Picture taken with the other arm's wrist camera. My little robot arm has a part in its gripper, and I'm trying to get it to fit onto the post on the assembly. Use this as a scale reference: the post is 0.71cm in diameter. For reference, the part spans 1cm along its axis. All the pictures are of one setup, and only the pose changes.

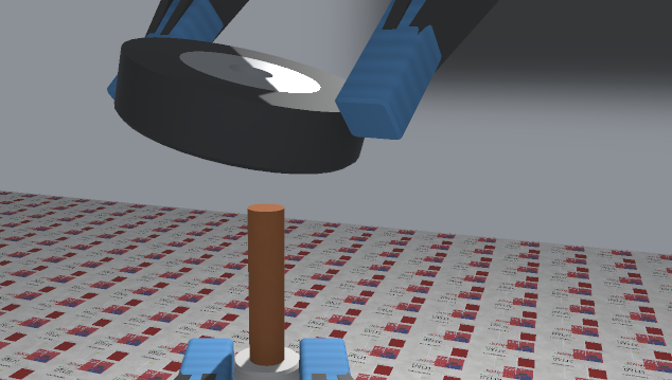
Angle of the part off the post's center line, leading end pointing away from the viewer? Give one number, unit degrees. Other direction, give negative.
+10

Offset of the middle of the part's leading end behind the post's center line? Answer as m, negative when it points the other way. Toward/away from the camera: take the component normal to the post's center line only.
-0.0072

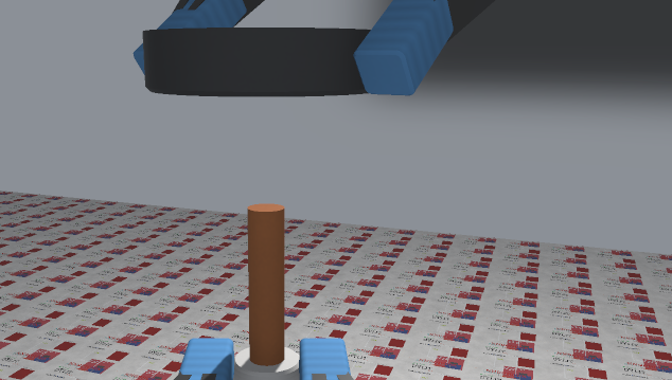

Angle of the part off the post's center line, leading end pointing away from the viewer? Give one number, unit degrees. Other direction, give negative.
0

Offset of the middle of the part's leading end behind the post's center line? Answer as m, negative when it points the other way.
0.0000

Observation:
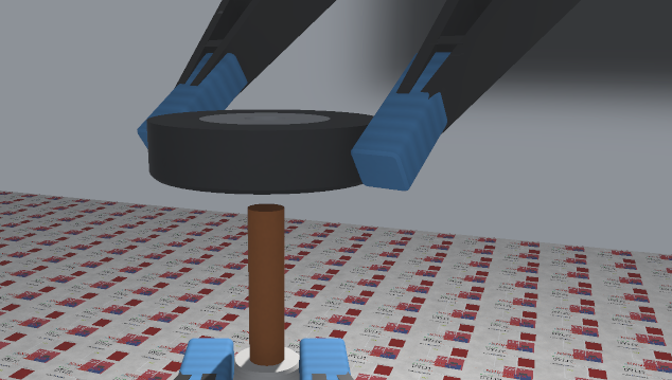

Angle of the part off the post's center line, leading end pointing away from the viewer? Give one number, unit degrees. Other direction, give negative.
0

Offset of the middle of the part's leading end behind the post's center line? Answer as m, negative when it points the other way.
0.0000

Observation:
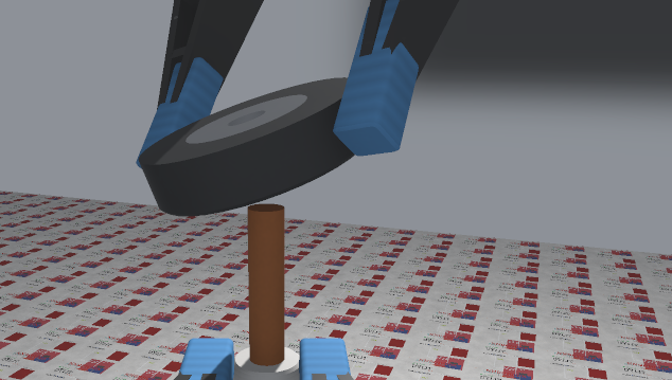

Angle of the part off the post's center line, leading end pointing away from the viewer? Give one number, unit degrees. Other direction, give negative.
+5

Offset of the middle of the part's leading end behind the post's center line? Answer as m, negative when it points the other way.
+0.0027

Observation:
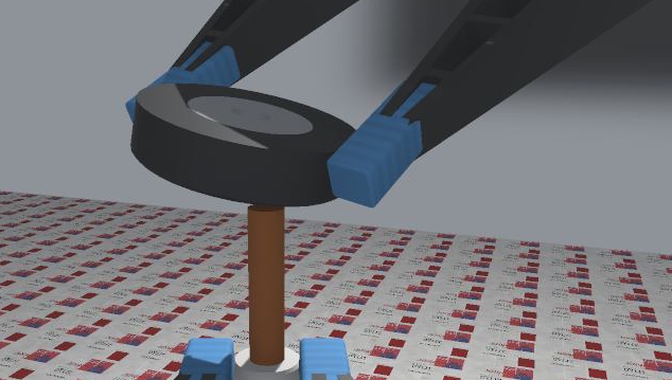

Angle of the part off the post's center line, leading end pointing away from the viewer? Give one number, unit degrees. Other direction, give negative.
+9

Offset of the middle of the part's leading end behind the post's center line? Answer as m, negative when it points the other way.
+0.0055

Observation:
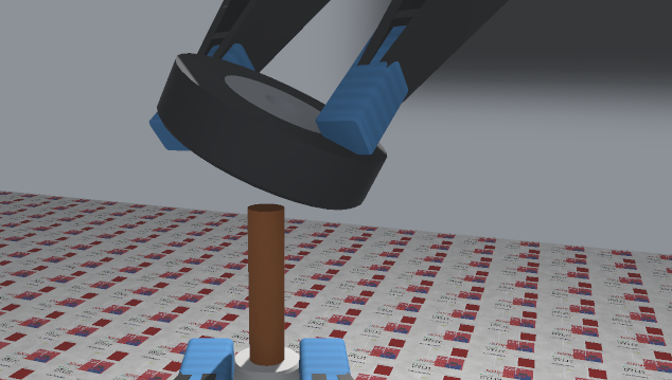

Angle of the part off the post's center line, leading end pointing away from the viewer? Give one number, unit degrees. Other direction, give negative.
+9

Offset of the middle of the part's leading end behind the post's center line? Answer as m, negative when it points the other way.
+0.0030
